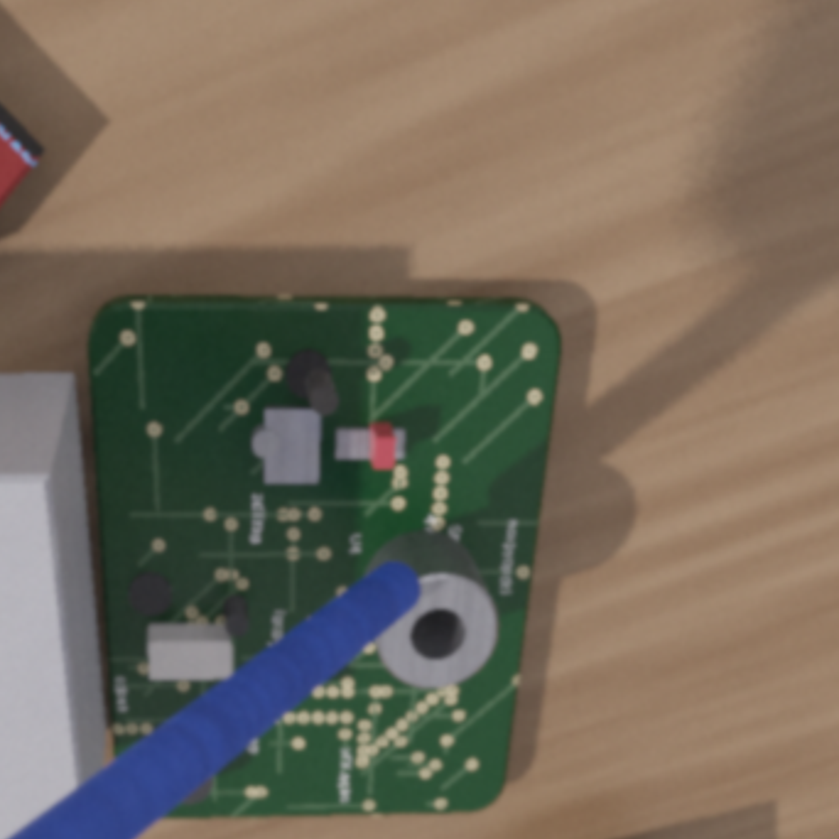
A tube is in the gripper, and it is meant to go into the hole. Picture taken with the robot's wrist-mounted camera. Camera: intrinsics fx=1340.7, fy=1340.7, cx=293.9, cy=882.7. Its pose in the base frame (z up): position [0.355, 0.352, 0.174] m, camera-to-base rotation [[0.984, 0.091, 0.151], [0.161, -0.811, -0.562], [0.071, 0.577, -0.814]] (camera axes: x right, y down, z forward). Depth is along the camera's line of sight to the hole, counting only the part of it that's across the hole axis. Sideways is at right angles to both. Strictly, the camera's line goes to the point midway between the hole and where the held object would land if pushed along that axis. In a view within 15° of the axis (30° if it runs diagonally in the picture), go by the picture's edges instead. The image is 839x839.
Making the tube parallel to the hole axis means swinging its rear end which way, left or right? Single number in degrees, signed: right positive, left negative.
+26

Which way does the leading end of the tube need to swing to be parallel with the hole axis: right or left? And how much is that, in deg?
left, 26°

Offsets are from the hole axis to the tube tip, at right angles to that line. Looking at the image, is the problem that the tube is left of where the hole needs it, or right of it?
It's left of it.

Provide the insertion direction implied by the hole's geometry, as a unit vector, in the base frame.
[0.00, 0.00, -1.00]

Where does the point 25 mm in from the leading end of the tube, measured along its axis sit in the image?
[300, 661]

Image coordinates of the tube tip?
[395, 587]

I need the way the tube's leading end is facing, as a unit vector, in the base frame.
[0.50, 0.02, -0.86]

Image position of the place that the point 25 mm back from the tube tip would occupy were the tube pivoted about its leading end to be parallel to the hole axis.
[429, 688]

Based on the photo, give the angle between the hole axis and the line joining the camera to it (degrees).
27°

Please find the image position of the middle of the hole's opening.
[438, 634]

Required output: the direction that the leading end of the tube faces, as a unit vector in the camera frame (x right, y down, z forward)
[0.44, -0.47, 0.77]

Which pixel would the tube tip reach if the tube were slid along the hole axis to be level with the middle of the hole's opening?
[393, 582]

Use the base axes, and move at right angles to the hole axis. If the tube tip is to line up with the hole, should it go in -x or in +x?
+x

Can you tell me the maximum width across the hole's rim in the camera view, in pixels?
57 px

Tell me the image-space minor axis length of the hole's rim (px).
50 px

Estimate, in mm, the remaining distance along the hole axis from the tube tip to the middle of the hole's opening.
1.7 mm

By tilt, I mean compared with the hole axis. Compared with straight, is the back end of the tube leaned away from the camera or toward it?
Toward the camera

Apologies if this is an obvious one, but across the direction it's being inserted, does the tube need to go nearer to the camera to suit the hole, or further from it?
further

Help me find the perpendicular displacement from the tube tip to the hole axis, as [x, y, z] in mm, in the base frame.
[6.6, -5.8, 0.0]

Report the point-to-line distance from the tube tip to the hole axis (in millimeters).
8.7 mm
